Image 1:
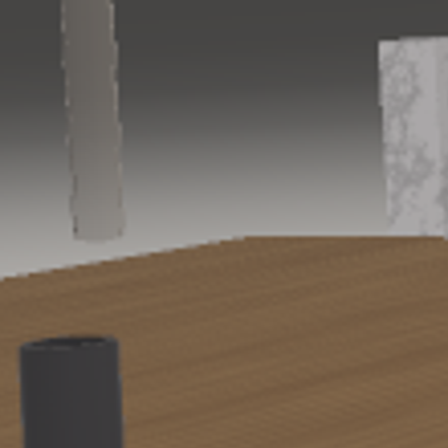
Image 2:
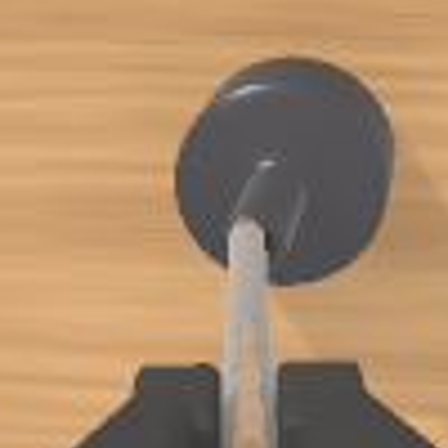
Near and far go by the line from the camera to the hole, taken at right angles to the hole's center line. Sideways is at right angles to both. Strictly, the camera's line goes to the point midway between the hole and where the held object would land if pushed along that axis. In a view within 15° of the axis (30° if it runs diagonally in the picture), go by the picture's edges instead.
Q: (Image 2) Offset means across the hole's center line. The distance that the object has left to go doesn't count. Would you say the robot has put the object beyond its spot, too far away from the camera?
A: No
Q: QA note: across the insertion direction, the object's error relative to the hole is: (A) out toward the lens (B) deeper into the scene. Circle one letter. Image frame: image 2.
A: A
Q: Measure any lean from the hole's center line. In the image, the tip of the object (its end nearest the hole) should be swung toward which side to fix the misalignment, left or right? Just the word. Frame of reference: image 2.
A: right
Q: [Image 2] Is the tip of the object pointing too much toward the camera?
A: No
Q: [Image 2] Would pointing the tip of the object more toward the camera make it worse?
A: No
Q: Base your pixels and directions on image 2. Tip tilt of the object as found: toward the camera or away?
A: As found, the tip is tilted 11° away from the camera.
